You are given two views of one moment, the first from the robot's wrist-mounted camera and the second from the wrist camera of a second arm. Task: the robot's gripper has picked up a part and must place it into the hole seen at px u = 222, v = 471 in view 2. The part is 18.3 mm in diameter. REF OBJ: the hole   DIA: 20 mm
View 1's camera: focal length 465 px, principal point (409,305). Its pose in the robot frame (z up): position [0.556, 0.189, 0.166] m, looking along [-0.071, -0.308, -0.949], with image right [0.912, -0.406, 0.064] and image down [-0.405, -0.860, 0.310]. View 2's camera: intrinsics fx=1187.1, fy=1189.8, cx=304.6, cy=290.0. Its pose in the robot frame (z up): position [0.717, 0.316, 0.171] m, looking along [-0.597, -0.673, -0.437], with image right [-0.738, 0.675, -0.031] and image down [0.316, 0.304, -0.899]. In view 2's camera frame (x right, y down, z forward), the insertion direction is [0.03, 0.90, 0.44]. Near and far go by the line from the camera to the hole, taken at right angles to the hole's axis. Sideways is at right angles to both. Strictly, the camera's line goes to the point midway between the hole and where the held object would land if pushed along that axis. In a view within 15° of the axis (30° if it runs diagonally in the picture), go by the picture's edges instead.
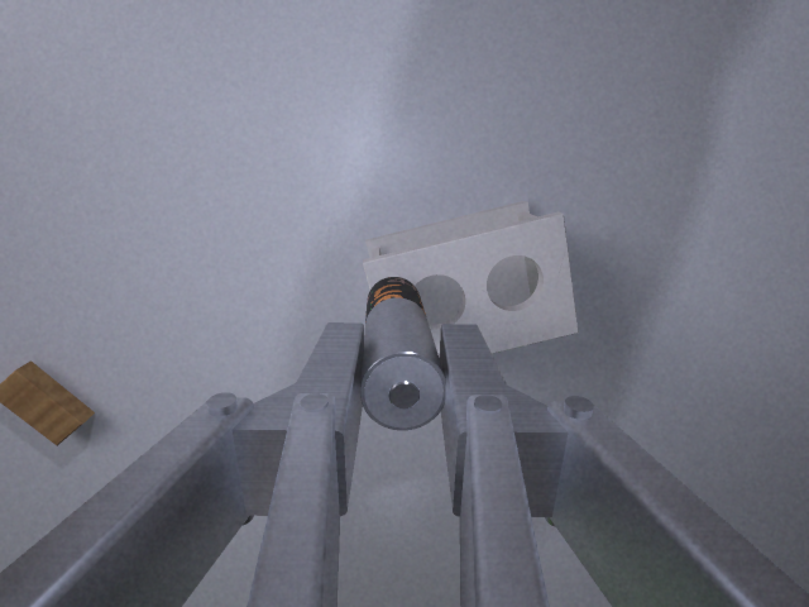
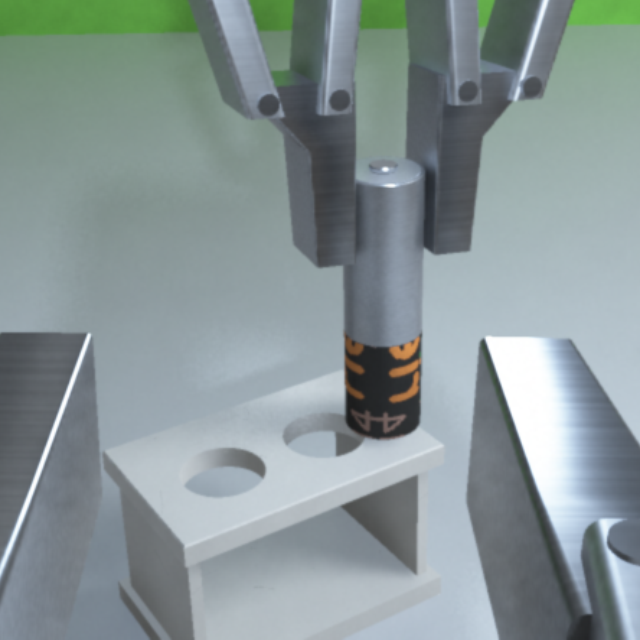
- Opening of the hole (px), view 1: (515,283)
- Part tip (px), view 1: (393,302)
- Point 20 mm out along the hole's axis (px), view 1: (533,301)
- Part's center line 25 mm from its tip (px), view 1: (396,327)
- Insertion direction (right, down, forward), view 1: [-0.06, -0.31, 0.95]
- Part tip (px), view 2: (382,419)
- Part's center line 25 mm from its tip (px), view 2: (382,329)
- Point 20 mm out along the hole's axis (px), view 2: (217,397)
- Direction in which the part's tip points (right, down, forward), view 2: [0.03, 0.89, 0.45]
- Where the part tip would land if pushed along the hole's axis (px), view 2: (382,424)
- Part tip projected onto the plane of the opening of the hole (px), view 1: (393,301)
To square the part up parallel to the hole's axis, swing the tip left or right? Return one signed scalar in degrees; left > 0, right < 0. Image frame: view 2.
0
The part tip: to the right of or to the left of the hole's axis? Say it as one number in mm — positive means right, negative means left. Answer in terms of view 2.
+38.4
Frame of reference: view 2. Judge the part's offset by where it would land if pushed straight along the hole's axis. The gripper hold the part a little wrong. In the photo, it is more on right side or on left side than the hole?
Right side
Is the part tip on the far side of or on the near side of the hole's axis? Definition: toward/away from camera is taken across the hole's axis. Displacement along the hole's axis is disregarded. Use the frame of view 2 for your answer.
Far side
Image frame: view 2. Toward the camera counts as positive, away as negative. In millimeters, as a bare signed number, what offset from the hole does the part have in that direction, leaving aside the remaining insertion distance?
-17.8
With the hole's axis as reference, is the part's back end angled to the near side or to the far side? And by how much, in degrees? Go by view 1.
Near side, 1°
